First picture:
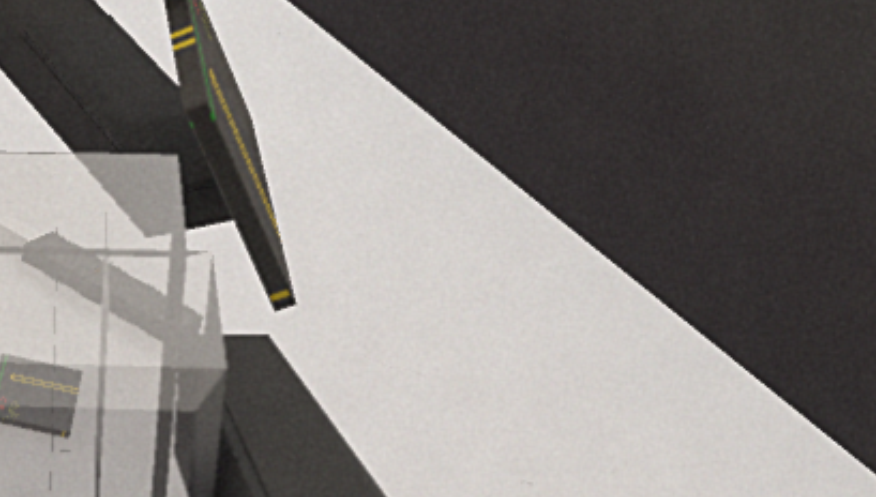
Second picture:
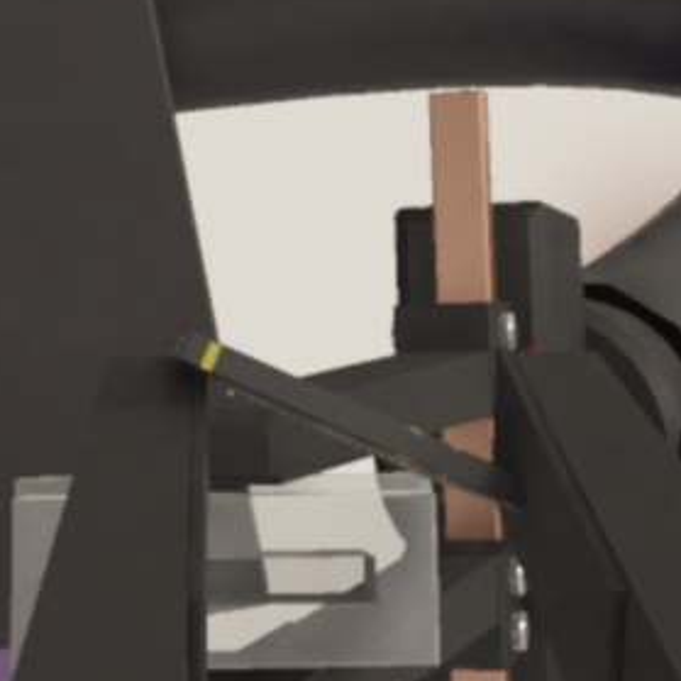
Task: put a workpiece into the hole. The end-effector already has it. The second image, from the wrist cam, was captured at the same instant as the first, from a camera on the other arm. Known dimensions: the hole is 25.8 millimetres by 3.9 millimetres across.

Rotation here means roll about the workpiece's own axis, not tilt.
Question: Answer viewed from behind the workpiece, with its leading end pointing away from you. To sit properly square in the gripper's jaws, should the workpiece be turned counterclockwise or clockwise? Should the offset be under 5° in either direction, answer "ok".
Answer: Counterclockwise

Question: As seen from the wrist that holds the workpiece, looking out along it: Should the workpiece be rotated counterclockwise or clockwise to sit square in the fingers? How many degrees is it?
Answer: 24° counterclockwise

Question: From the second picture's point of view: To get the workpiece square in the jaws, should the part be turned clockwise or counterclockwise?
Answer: Counterclockwise

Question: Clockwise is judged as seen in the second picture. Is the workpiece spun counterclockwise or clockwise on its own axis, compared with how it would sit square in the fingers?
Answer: Clockwise
